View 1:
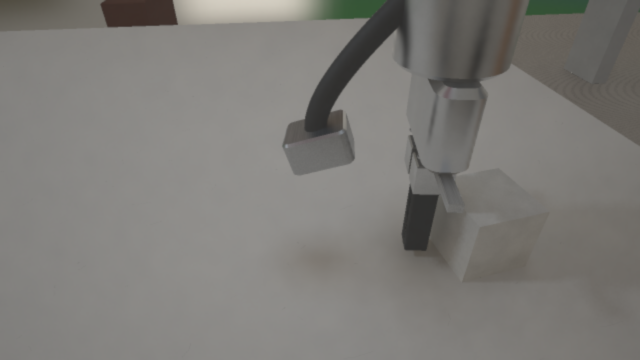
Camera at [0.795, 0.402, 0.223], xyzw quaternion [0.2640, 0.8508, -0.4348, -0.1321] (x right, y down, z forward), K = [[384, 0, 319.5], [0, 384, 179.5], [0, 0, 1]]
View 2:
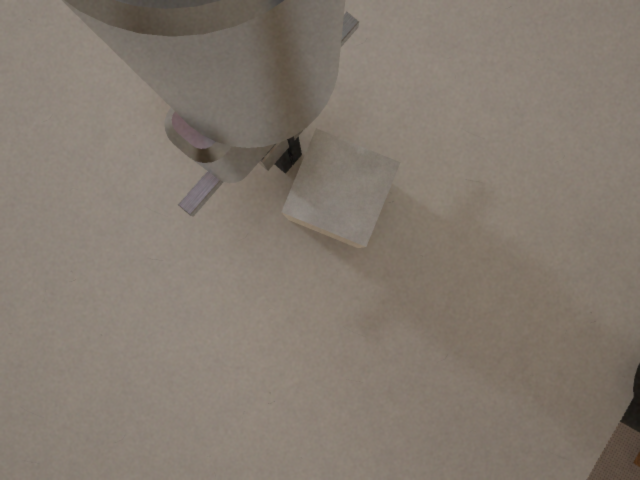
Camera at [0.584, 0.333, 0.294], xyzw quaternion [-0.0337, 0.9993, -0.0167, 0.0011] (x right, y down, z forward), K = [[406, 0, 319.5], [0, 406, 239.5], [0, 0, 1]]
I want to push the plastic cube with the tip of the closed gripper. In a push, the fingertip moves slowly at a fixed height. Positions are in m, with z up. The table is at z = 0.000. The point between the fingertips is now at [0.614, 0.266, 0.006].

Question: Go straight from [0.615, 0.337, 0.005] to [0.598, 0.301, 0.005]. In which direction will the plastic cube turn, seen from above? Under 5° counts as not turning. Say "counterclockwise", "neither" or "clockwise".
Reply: clockwise
